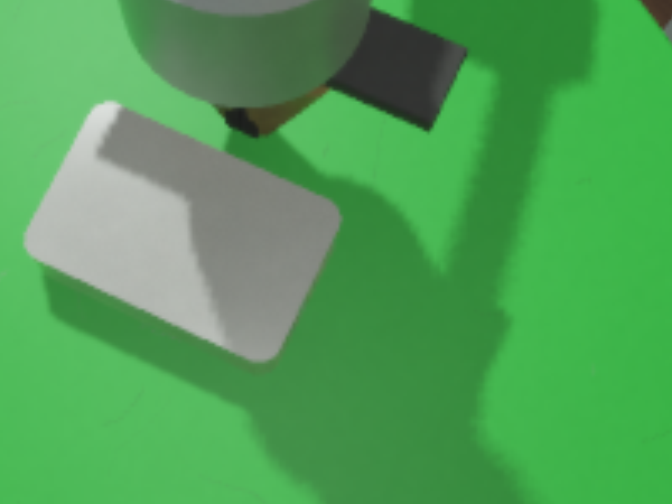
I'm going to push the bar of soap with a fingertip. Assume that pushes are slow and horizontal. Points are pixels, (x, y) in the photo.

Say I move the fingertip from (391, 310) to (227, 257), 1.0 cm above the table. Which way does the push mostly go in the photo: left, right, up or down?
left

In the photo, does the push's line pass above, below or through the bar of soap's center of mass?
Through it

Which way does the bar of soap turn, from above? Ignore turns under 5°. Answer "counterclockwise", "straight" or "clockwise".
straight
